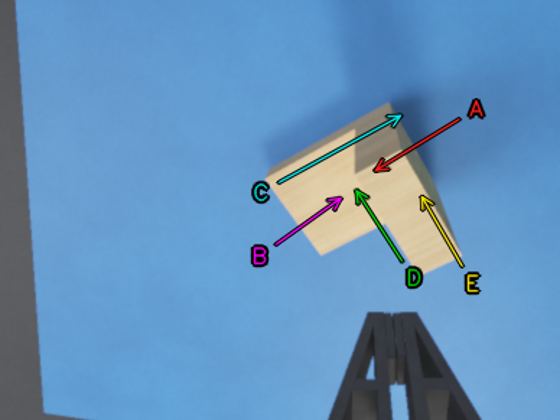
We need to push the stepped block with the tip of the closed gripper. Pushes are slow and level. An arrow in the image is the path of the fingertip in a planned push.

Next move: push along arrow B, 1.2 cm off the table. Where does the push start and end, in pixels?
From (275, 244) to (340, 198)

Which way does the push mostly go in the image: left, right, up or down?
right

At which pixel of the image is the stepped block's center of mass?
(377, 184)

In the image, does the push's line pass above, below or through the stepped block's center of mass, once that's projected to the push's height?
Through it

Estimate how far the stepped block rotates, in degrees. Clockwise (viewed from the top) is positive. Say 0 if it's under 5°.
0
